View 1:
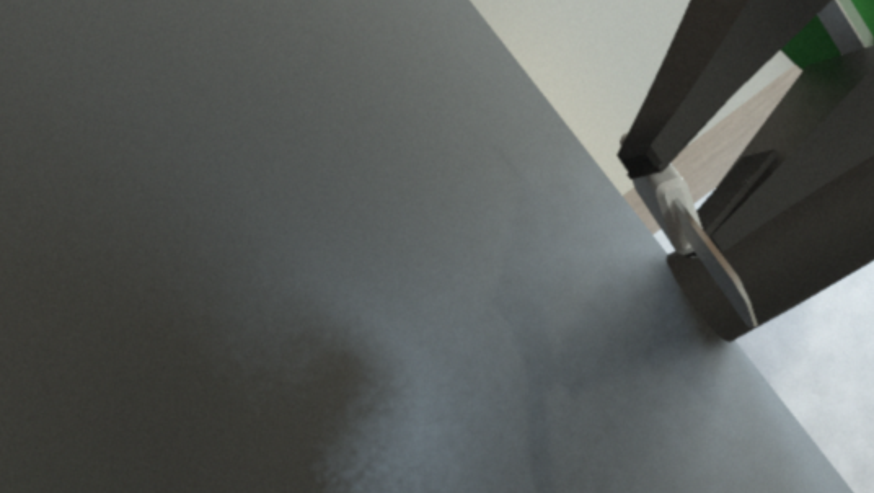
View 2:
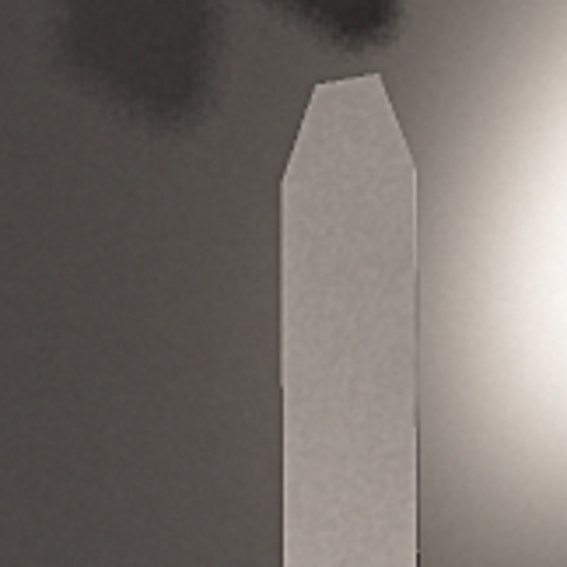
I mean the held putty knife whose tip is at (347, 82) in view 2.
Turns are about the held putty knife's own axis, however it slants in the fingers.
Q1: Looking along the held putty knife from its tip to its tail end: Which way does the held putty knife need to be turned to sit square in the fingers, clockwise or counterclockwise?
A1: counterclockwise
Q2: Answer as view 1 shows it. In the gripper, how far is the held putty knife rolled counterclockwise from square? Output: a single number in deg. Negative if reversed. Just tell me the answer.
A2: -15
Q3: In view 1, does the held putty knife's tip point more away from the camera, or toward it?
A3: toward
